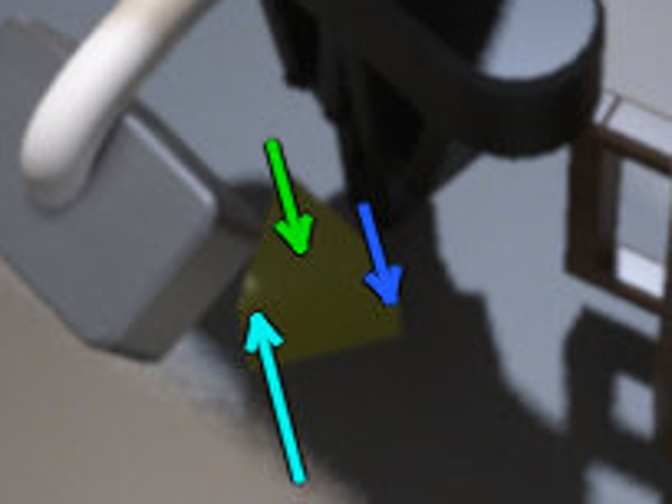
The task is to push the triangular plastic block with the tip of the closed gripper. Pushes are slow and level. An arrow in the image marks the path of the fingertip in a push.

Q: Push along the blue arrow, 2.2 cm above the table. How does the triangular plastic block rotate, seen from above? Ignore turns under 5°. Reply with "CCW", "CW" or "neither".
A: CW
